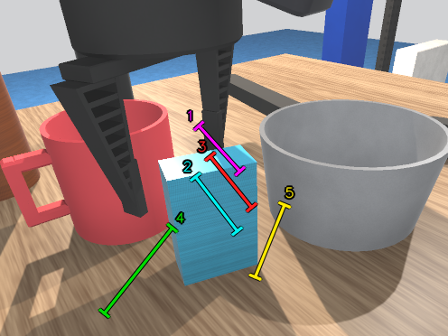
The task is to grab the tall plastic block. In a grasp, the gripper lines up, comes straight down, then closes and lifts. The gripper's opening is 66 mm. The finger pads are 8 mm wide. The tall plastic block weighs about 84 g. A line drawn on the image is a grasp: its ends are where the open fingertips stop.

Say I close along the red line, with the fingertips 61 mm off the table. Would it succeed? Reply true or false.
true
